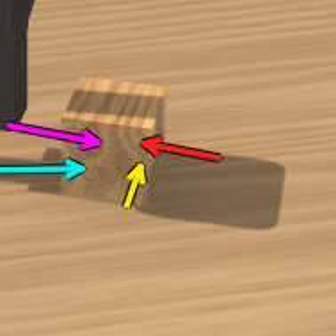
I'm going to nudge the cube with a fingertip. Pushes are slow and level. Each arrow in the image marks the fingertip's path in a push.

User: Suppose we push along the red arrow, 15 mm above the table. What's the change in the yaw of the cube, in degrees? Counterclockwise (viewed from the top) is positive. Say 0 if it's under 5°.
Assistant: 0
